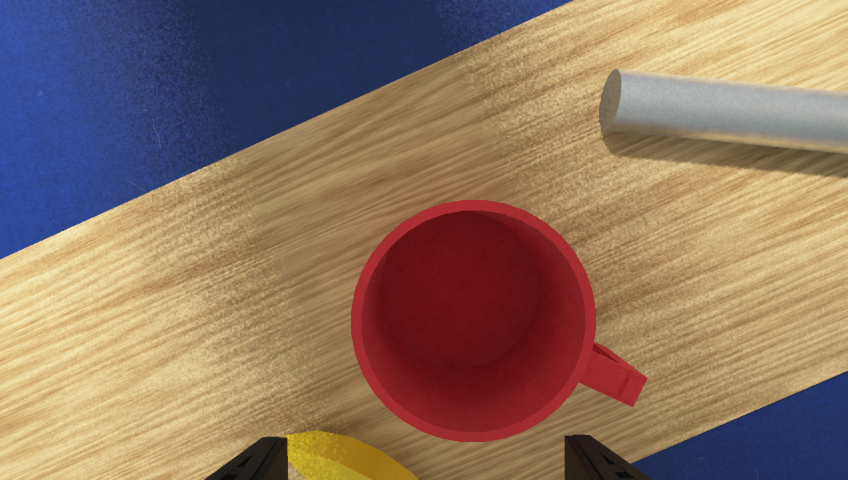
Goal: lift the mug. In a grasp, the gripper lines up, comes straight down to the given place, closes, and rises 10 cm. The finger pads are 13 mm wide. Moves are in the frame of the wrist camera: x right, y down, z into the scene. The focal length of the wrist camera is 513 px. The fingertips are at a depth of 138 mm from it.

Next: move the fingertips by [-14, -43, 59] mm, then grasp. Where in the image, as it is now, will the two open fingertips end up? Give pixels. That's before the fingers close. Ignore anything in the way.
[293, 282] and [486, 281]

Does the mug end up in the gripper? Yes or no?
Yes
